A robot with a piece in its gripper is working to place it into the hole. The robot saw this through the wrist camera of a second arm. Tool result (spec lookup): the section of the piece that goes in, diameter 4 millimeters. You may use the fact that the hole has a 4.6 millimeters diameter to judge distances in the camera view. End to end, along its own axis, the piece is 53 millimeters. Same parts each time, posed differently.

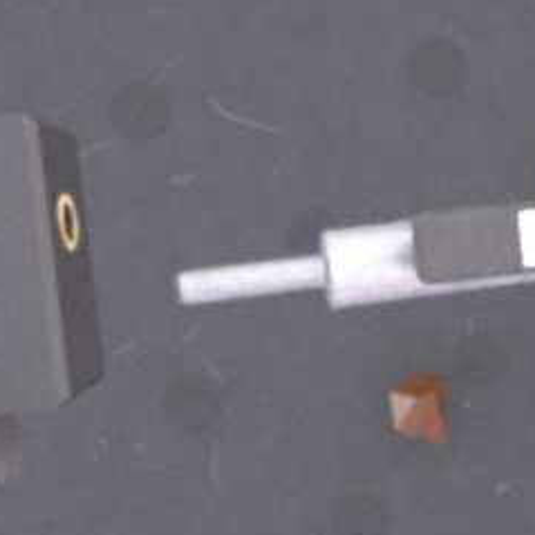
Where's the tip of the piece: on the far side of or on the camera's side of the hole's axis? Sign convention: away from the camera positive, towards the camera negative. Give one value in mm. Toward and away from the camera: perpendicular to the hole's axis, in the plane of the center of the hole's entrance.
0
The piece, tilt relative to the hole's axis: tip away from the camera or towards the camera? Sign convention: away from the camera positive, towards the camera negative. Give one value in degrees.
-7
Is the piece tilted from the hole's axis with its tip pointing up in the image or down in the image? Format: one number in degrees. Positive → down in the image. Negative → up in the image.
1

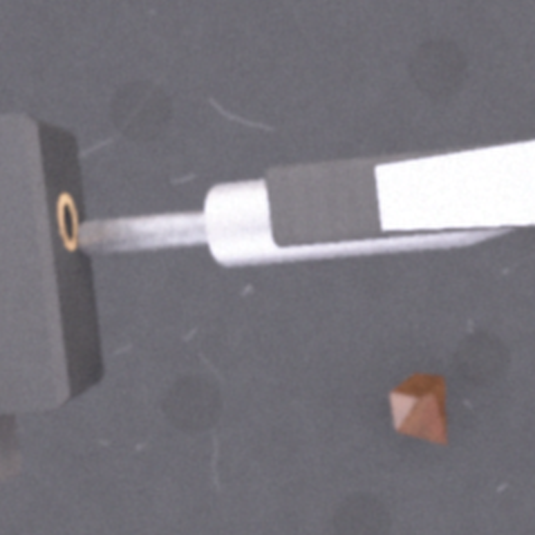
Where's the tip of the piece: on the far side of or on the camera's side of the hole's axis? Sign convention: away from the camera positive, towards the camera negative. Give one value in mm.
3
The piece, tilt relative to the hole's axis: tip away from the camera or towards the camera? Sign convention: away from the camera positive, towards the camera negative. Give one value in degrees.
17
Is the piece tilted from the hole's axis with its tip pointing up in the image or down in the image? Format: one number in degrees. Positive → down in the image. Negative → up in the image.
1

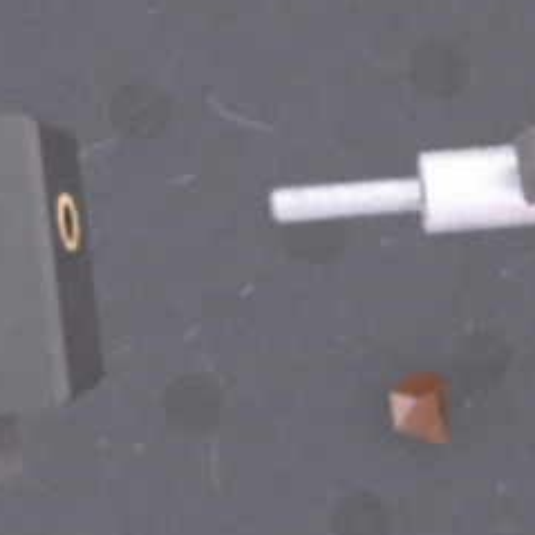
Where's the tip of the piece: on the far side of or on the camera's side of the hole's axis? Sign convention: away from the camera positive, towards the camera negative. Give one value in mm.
-3
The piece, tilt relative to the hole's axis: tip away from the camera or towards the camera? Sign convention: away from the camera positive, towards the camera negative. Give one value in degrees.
0
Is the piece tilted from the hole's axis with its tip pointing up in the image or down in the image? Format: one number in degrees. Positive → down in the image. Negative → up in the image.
0

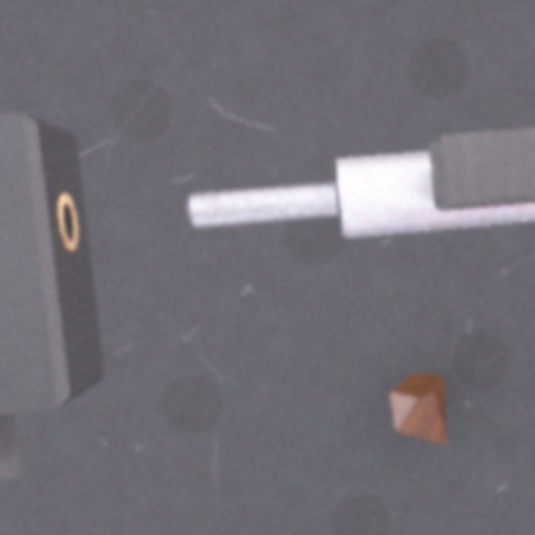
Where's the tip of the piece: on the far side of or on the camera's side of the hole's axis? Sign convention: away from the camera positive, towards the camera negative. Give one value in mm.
0
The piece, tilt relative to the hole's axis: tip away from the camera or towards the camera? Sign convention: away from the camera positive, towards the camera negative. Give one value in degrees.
0
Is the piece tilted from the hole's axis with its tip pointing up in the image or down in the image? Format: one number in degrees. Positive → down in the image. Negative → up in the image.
0

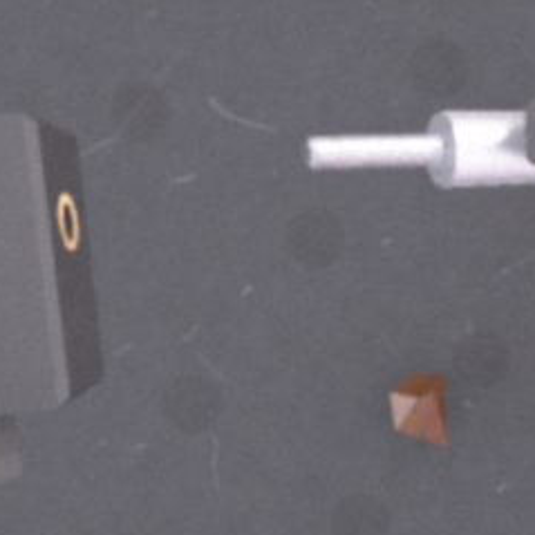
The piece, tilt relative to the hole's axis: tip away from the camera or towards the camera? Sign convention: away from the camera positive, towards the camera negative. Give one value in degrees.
-19
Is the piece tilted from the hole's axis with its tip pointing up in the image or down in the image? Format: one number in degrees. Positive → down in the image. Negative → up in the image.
-2
